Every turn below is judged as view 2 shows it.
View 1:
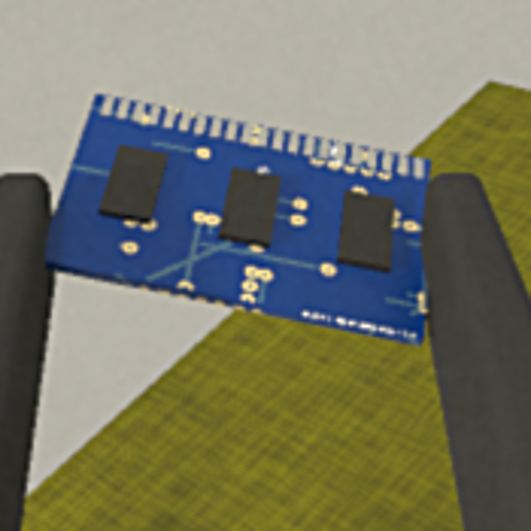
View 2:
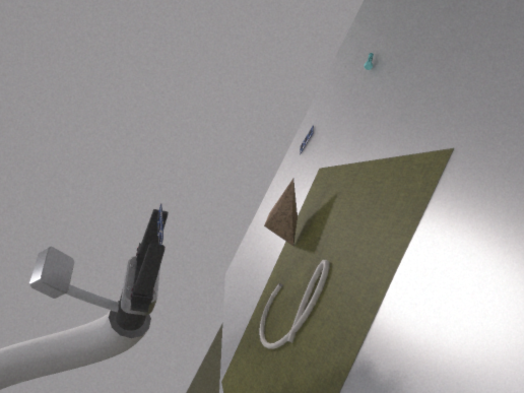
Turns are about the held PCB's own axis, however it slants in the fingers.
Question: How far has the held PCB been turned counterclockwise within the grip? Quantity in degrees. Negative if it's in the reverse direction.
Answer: 8
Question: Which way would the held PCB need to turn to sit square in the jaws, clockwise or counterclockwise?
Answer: clockwise
